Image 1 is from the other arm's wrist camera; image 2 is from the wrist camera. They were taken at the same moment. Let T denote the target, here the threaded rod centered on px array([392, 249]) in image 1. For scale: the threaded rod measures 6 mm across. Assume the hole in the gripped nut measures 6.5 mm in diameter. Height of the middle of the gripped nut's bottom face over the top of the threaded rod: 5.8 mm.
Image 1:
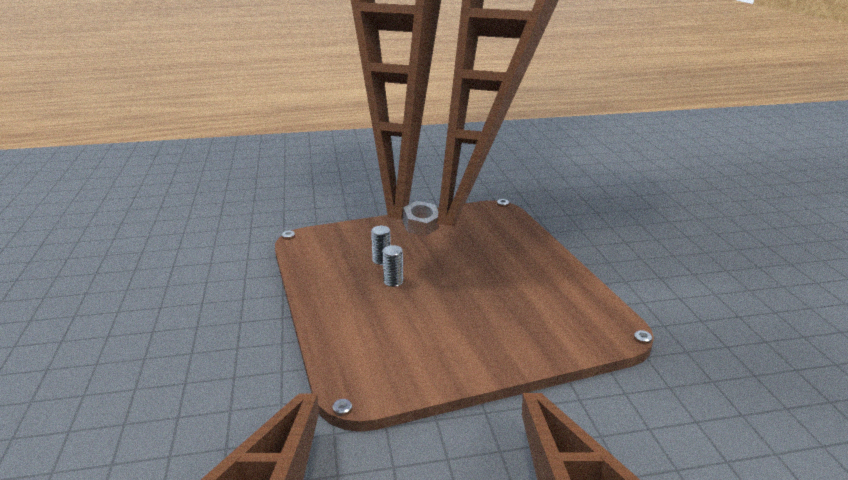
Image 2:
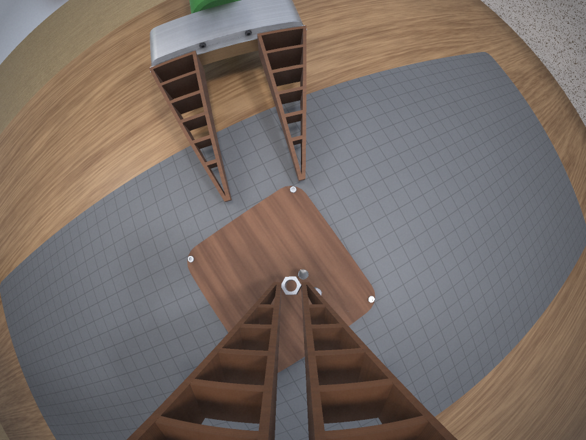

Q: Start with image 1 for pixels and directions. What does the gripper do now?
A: Tilt the gripped nut's tail end 5° to the left and 10° further from the camera, pivoting on its leading end. Move the gripped nut 0.8 cm to the left and 0.4 cm nearer to the camera. Then push it straight on.
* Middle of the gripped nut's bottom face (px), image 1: (420, 225)
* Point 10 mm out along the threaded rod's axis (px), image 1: (391, 219)
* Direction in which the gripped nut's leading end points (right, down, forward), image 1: [-0.09, 0.78, 0.62]
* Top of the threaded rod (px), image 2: (303, 274)
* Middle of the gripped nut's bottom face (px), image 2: (292, 286)
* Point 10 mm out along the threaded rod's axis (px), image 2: (304, 274)
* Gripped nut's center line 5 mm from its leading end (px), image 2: (290, 285)
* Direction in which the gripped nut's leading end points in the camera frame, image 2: [0.13, 0.34, 0.93]
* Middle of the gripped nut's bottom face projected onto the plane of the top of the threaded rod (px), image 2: (291, 285)
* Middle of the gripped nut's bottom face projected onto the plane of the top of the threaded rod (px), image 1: (420, 242)
